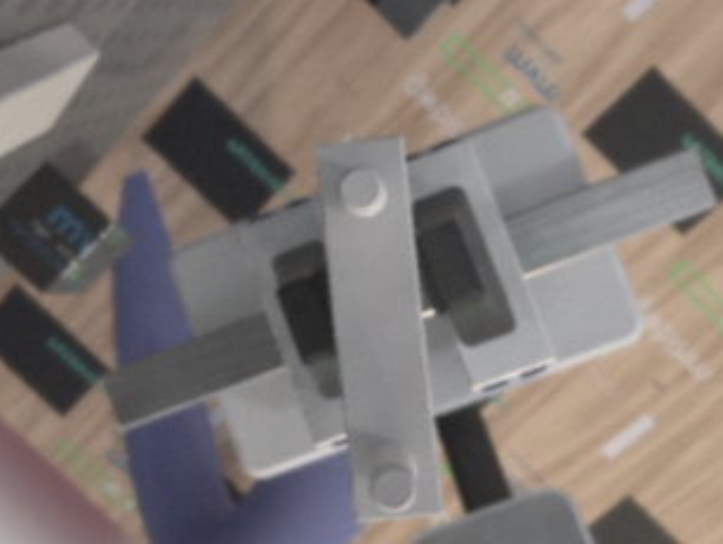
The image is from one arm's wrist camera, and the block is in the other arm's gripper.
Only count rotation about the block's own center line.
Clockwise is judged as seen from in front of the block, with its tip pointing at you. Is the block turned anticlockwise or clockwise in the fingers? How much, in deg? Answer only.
15° clockwise
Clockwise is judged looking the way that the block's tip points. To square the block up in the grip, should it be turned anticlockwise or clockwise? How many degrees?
15° clockwise
